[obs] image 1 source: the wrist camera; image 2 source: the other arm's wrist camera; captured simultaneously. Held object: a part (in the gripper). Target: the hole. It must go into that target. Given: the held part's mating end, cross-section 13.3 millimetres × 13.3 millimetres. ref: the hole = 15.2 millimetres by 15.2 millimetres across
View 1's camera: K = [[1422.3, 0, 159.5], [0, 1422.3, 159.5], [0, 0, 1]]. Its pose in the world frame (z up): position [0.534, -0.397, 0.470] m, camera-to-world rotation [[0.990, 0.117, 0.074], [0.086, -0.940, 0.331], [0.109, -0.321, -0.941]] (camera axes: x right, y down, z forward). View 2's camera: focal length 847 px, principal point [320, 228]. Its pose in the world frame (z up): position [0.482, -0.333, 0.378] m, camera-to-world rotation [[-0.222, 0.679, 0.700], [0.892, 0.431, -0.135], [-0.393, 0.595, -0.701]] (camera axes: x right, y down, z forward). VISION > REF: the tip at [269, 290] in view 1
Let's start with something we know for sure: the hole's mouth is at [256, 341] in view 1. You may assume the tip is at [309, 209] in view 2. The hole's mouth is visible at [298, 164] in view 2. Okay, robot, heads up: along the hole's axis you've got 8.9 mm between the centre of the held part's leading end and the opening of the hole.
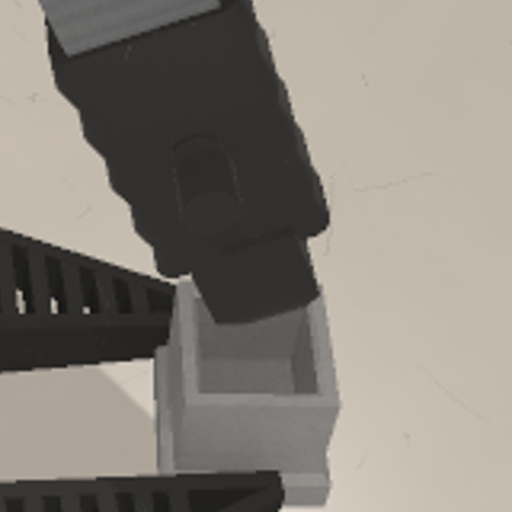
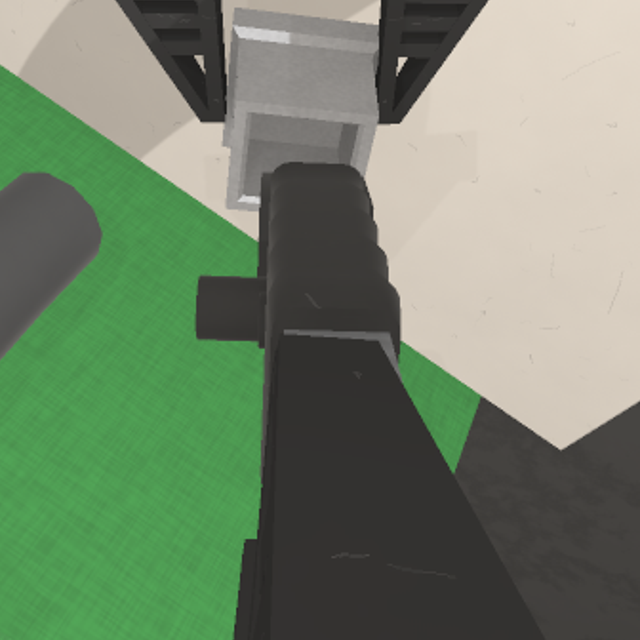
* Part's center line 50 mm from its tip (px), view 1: [146, 22]
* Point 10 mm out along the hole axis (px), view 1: [266, 294]
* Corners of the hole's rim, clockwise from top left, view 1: [196, 294], [306, 296], [320, 390], [203, 388]
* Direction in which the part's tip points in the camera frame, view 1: [0.31, 0.62, 0.72]
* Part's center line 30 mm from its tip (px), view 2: [318, 301]
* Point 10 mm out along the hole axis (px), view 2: [298, 210]
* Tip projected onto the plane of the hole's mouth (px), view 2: [308, 168]
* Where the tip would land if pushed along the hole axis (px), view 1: [260, 332]
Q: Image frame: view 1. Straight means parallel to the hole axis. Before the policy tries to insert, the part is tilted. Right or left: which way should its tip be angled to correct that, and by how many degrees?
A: Left, 21 degrees
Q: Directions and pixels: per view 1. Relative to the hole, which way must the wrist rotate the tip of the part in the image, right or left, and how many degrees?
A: Left, 21 degrees
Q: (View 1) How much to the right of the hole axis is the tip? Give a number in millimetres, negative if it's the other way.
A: 0
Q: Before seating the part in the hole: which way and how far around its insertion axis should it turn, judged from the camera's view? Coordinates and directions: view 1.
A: clockwise 5°
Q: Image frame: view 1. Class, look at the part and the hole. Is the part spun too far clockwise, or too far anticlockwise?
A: anticlockwise
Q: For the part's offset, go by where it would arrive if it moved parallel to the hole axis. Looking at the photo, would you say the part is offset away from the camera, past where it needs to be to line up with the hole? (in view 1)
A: Yes
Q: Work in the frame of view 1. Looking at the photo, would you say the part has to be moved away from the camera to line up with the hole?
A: No
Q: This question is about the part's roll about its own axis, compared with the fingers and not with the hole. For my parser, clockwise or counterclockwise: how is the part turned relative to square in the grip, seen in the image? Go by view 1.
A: counterclockwise
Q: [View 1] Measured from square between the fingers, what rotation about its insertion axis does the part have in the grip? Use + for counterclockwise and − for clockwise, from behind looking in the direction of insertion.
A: 5°
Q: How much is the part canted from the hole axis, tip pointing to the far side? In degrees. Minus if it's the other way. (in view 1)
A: +8
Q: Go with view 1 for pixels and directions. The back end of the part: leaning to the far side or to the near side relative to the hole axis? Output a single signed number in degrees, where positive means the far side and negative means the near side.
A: -8
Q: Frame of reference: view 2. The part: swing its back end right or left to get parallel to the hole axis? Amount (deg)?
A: Left, 1 degree
